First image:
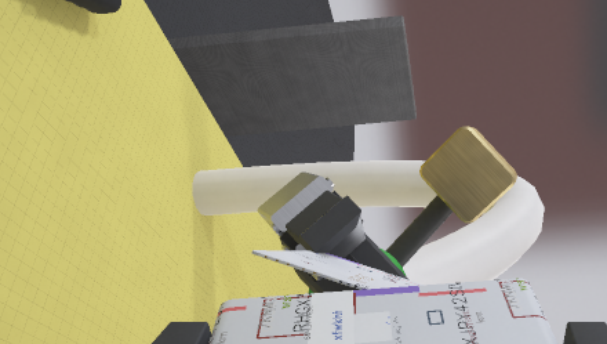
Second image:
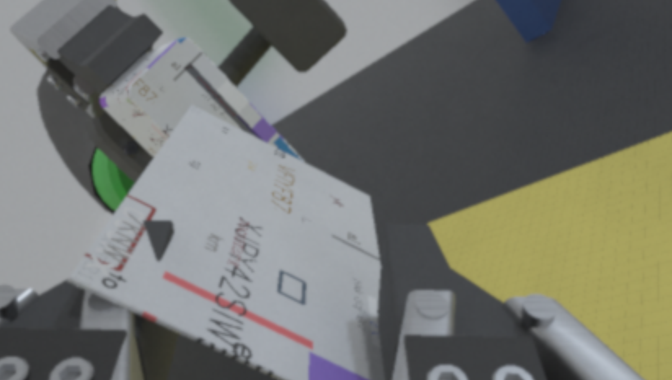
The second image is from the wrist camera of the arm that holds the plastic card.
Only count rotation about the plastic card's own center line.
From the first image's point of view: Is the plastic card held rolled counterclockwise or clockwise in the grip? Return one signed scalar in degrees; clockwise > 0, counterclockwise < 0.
-28.1
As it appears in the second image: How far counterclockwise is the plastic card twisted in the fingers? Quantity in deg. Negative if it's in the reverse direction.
-28.1
